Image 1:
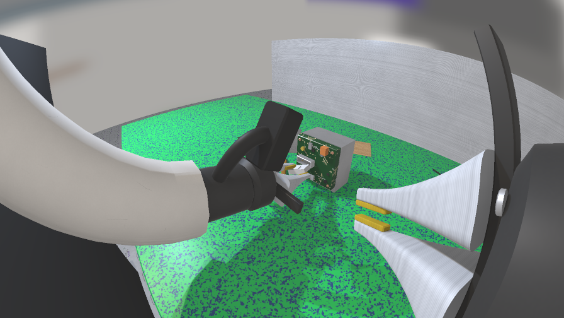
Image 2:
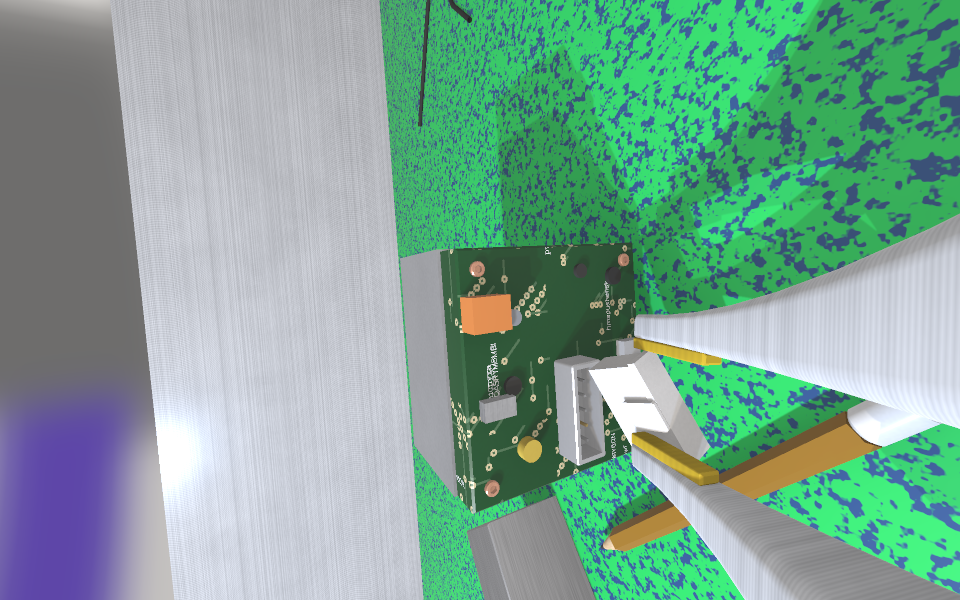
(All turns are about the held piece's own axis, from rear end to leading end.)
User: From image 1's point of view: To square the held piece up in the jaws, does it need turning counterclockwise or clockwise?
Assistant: clockwise
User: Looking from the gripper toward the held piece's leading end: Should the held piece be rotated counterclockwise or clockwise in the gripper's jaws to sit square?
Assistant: clockwise
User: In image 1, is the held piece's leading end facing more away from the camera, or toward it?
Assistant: away
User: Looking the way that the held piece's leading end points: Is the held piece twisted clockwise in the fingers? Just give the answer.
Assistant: no
